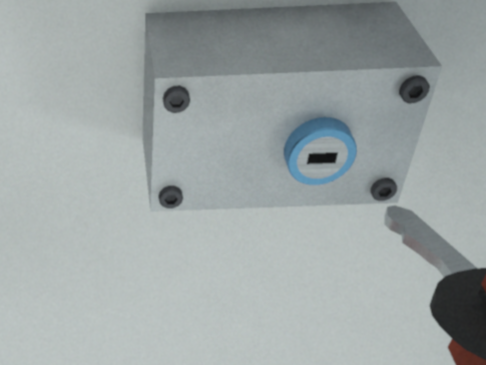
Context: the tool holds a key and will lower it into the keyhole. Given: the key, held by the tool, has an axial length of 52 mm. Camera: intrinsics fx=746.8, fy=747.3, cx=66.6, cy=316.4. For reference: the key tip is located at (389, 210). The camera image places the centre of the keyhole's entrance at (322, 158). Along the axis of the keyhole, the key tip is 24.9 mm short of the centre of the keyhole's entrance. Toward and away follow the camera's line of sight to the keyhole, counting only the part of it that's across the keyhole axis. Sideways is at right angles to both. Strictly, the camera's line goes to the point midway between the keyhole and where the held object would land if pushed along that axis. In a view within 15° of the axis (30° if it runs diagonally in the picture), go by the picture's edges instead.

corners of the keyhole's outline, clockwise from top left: (308, 153), (338, 152), (335, 163), (306, 164)
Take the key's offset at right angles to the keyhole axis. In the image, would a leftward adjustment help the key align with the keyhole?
Yes
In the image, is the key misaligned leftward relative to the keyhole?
No
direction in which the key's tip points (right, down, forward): [-0.26, -0.63, 0.73]
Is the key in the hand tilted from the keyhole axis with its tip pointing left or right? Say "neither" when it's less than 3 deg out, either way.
left
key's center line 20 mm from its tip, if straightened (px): (416, 267)
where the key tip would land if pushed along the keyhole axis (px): (361, 151)
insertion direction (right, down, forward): [0.01, -0.71, 0.70]
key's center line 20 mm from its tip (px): (442, 259)
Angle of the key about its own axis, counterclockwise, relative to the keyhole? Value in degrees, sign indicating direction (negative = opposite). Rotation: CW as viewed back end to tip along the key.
-3
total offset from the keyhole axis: 10 mm
